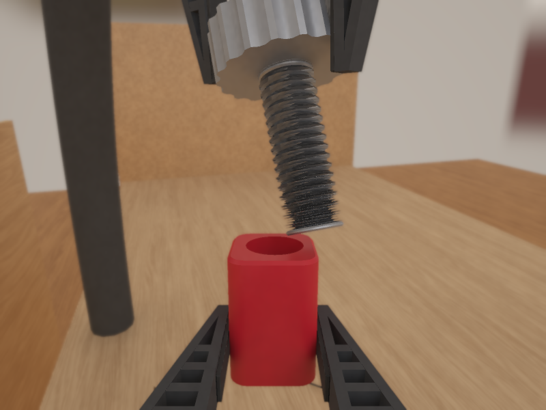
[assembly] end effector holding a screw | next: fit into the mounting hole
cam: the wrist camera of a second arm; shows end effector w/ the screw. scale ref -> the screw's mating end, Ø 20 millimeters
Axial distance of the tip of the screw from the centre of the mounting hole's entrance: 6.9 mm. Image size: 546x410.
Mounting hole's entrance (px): (274, 245)
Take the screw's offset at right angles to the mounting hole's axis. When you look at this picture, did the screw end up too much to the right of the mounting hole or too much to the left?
right
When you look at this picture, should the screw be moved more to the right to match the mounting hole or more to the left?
left
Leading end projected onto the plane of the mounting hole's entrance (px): (314, 250)
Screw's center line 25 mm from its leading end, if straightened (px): (317, 155)
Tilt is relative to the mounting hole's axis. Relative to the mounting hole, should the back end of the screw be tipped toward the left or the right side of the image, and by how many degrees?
Toward the right side, 11 degrees
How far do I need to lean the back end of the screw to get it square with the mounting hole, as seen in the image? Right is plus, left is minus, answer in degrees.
11°
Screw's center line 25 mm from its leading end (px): (301, 157)
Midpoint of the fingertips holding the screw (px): (274, 78)
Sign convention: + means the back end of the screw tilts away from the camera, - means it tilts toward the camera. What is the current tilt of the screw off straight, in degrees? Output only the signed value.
+17
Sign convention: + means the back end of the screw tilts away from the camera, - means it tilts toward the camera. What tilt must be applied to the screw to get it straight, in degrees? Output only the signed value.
-17
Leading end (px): (315, 230)
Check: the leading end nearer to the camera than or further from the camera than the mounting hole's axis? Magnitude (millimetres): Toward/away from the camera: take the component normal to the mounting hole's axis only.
5.1 mm nearer
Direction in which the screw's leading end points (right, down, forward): [0.18, 0.98, -0.09]
